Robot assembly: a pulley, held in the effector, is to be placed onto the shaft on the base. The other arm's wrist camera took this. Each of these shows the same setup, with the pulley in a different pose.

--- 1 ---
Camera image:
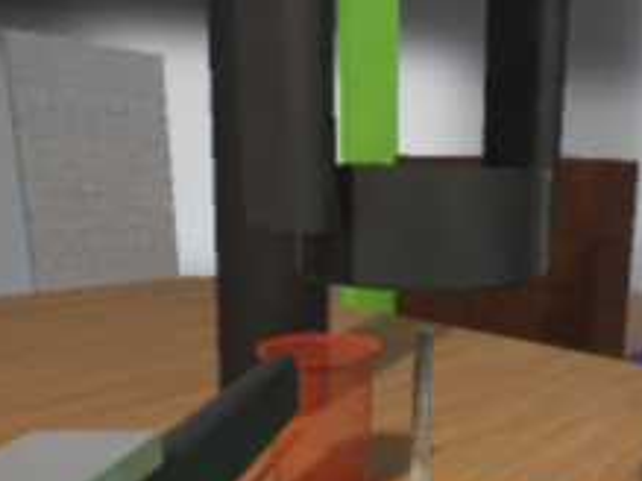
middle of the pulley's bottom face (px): x=423, y=272
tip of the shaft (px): x=422, y=329
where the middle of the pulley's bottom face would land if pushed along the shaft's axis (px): x=422, y=329

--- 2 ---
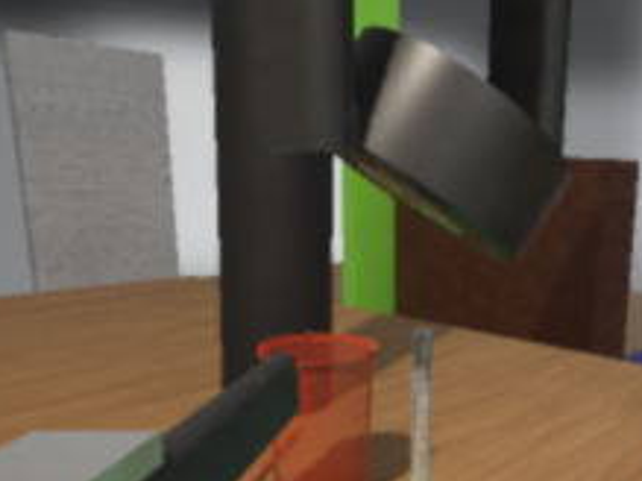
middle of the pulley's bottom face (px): x=410, y=199
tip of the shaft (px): x=422, y=329
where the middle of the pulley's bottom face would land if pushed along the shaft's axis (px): x=410, y=326

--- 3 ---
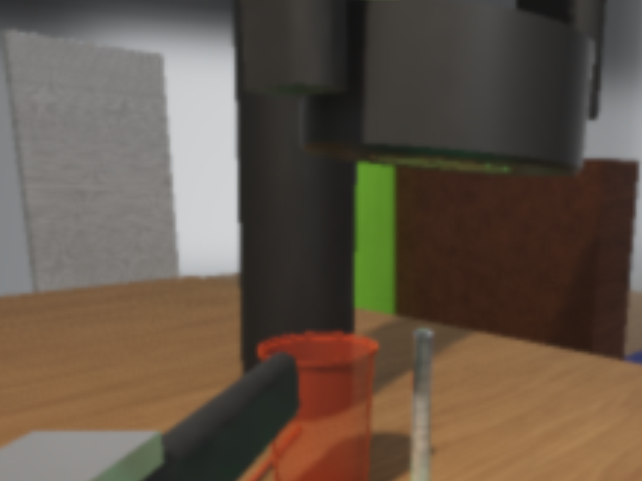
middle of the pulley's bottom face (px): x=442, y=164
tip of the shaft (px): x=422, y=329
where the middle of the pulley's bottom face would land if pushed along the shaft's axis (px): x=440, y=344
